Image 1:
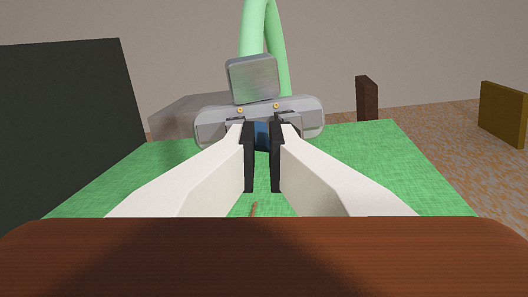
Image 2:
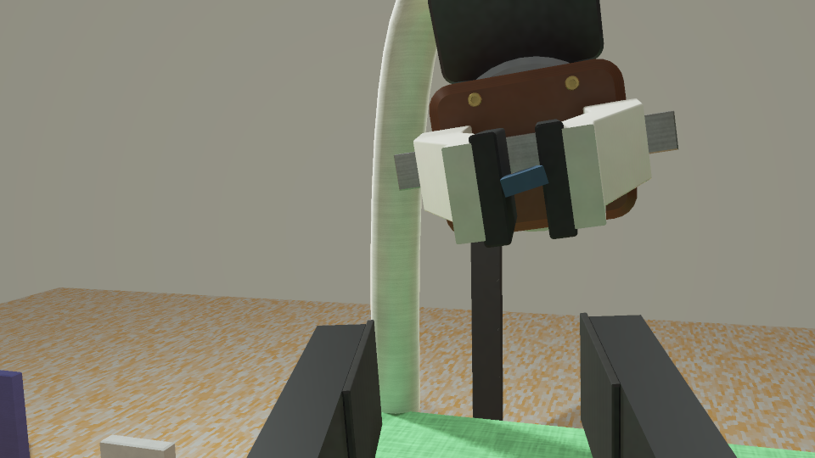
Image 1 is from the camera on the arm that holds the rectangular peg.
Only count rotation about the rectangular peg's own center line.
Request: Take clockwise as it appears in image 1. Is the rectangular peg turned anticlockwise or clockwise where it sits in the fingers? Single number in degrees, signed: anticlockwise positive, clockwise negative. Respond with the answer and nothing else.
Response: -10.1
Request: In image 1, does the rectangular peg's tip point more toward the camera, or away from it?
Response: Away
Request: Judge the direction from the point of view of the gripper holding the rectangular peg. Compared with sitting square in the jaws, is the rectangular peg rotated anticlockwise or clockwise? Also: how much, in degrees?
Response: Clockwise, 10.1°
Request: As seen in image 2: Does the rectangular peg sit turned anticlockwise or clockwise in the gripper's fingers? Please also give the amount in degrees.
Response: Anticlockwise, 10.1°
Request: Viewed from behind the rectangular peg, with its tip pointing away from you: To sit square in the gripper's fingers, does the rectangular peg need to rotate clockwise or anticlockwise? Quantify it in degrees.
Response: Anticlockwise, 10.1°
